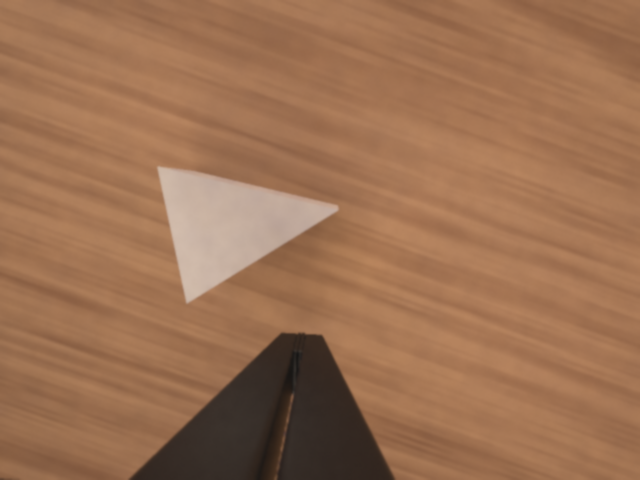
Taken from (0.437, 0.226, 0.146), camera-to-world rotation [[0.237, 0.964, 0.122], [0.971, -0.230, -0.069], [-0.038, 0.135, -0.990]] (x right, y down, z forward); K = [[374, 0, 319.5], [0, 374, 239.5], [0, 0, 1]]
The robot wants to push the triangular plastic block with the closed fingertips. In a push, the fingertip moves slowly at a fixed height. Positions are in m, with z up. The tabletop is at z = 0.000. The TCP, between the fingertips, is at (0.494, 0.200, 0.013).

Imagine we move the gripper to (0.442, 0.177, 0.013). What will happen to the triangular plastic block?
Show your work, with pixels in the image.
The push goes from (301, 352) to (205, 235).
In the image, it goes mostly up.
The center of mass is at (239, 223).
The push's line passes left of the center of mass.
Pushing up, left of the center of mass, turns it clockwise.
Answer: It slides, and turns clockwise by about 40° (seen from above).

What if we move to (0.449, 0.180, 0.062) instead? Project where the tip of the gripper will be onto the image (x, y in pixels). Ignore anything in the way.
(158, 284)
